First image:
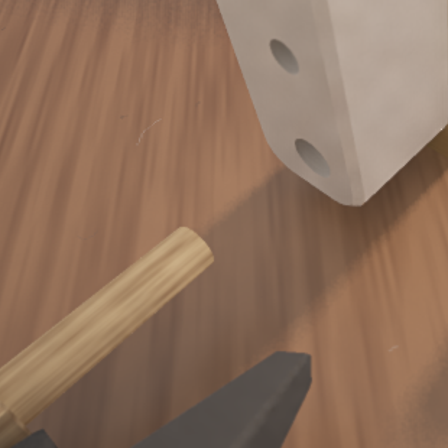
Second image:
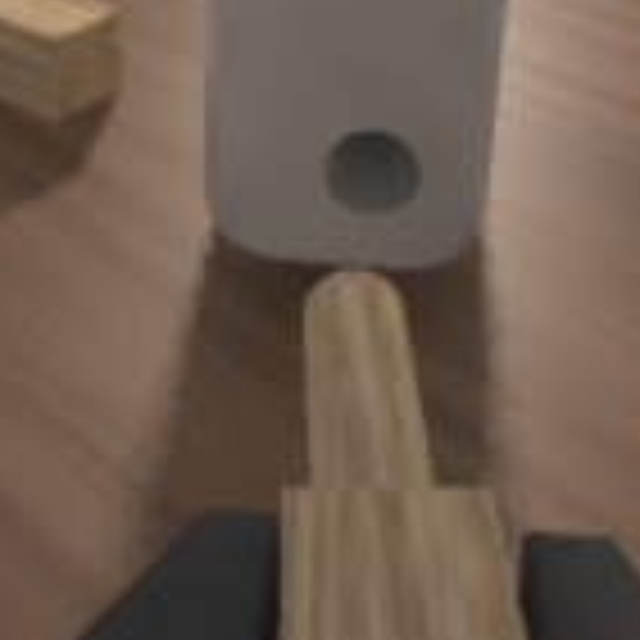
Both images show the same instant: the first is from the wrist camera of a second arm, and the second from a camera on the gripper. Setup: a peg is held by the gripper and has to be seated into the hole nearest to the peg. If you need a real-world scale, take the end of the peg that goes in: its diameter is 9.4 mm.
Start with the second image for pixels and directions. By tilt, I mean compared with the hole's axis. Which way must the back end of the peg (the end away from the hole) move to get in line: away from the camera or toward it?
Away from the camera
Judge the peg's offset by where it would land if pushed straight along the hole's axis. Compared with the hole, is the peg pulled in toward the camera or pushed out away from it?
Pulled in
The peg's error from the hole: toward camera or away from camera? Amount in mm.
Toward camera, 2.1 mm.
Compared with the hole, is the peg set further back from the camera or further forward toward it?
Further forward
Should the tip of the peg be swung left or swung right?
It should be swung right.
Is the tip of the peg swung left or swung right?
It's swung left.
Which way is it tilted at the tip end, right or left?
left
